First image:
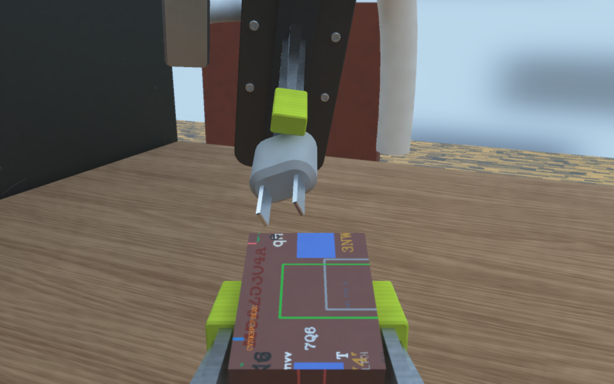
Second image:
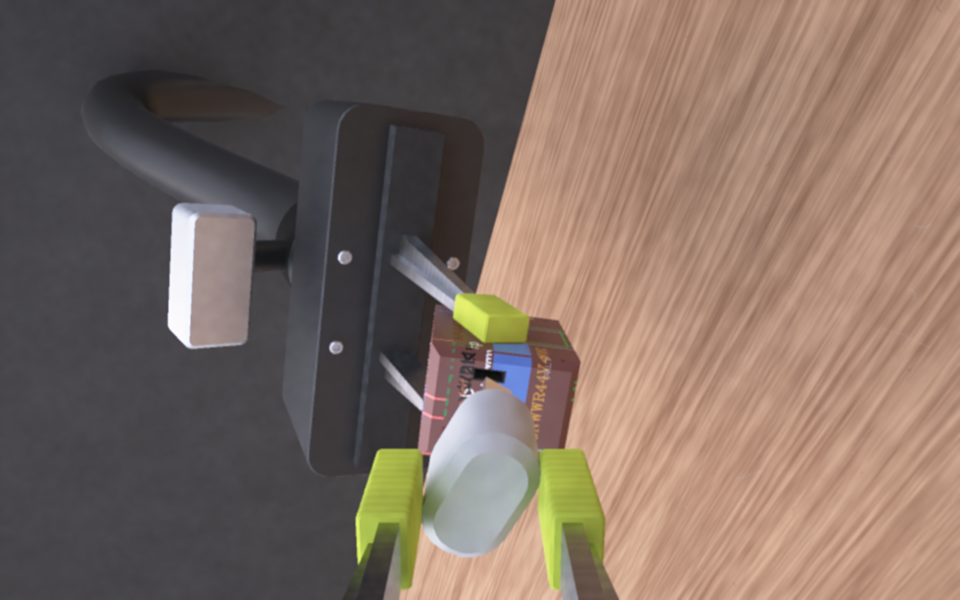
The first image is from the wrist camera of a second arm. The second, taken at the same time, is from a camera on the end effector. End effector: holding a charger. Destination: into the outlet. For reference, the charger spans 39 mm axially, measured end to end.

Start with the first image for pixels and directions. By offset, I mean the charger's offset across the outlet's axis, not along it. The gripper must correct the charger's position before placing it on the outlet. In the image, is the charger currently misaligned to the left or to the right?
To the left

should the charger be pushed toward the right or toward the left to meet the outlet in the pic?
toward the right

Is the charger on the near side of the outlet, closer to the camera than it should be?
Yes

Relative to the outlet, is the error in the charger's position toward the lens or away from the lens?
Toward the lens

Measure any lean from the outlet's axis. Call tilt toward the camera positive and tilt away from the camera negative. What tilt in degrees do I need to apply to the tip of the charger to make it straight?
+2.8°
